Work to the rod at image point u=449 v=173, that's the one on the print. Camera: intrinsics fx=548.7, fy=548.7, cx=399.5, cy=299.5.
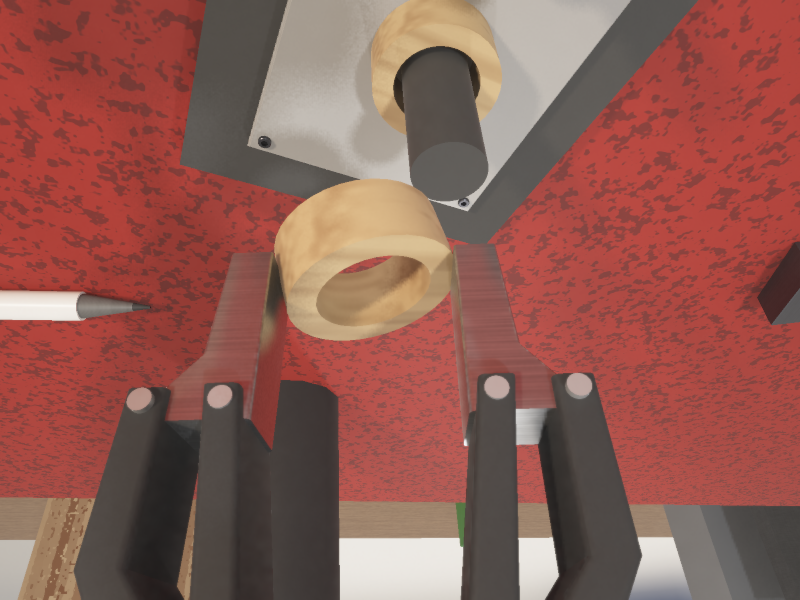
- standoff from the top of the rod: 23 mm
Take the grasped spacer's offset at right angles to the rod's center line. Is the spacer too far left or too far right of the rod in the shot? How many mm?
Left, 26 mm
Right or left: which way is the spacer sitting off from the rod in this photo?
left
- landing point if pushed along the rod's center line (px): x=356, y=176
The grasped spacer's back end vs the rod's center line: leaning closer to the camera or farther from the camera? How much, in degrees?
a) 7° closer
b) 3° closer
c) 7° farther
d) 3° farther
d
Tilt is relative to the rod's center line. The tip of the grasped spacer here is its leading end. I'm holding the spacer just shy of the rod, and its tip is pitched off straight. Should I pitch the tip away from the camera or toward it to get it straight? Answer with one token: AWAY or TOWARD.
AWAY
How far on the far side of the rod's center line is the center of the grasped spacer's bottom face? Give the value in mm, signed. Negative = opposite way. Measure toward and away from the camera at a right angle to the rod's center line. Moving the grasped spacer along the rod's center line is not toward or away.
-2
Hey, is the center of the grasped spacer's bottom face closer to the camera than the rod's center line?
yes
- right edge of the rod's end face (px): x=488, y=170
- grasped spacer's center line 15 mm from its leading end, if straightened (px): x=357, y=287
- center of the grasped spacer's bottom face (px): x=356, y=239
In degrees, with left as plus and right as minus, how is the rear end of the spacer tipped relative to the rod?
-13°
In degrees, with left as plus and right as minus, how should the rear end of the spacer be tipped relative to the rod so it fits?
+13°
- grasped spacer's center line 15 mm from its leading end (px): x=372, y=286
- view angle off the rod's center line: 43°
